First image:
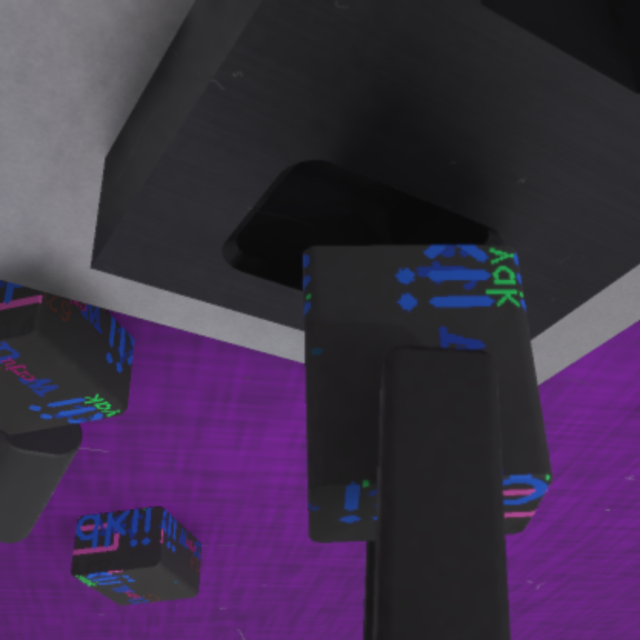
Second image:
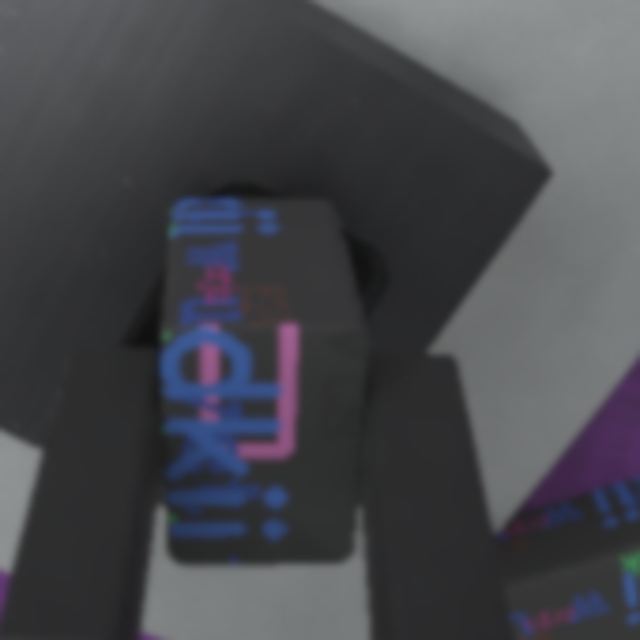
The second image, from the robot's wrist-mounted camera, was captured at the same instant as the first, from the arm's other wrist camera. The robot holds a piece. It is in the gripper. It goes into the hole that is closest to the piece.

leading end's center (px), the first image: x=405, y=286
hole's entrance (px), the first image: x=364, y=250
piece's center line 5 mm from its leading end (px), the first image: x=408, y=314
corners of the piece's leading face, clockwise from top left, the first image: x=302, y=244, x=518, y=243, x=494, y=323, x=304, y=326
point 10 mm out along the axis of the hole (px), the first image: x=366, y=303
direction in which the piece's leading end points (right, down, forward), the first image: [-0.08, -0.87, 0.49]
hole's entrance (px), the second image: x=247, y=325
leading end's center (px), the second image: x=252, y=306
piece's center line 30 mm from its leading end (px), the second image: x=261, y=424
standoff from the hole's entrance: 7 mm
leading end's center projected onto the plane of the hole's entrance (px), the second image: x=251, y=285
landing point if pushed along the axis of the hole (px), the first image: x=403, y=252
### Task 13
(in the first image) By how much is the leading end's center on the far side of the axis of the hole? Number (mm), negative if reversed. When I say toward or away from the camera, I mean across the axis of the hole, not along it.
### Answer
1
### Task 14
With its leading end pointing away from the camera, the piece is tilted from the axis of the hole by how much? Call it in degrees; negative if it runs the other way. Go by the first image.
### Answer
0
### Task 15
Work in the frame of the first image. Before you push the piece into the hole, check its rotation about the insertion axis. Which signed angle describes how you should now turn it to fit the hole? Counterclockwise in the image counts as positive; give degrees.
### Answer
-30°
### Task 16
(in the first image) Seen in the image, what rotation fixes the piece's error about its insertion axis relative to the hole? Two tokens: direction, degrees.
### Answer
clockwise 30
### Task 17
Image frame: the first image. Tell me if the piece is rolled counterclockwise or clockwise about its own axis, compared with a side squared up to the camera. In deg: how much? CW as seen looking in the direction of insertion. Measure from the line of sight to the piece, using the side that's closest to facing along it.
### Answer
clockwise, 8°
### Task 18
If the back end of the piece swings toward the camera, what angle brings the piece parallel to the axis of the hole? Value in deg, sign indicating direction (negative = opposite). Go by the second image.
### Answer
-1
